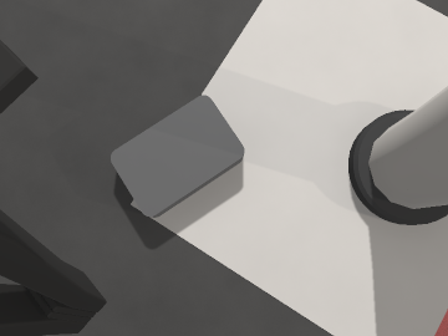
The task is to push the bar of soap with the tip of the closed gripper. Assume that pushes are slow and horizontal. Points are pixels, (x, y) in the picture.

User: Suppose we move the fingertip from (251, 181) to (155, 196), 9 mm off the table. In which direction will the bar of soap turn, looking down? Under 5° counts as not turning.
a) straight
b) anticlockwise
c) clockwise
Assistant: c
